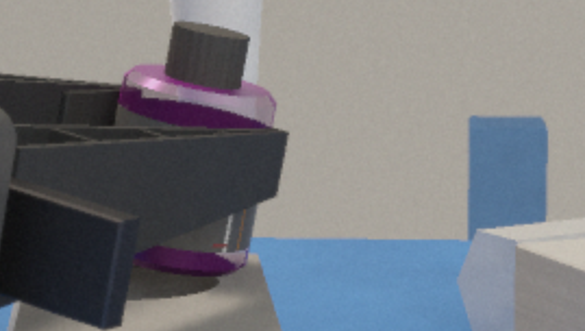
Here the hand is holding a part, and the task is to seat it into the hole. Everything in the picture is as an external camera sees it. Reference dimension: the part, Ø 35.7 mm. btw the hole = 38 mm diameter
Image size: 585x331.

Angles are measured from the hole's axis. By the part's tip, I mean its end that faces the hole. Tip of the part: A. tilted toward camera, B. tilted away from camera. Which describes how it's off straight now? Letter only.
B
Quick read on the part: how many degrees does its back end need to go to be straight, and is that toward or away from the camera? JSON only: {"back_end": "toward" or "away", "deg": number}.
{"back_end": "away", "deg": 3}
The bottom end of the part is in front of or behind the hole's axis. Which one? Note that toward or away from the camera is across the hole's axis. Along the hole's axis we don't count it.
behind
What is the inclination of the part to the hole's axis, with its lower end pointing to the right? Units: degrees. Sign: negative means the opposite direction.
-11
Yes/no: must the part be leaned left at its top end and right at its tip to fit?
yes
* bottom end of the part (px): (170, 256)
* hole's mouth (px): (135, 282)
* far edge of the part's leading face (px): (170, 241)
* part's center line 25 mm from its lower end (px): (188, 154)
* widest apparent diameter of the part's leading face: 136 px
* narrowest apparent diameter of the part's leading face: 31 px
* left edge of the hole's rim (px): (49, 284)
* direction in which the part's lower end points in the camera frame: [-0.22, 0.96, 0.19]
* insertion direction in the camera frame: [-0.02, 0.98, 0.18]
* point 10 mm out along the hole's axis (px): (134, 240)
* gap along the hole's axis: 3.2 mm
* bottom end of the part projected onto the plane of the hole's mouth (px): (170, 270)
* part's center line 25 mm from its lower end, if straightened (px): (168, 152)
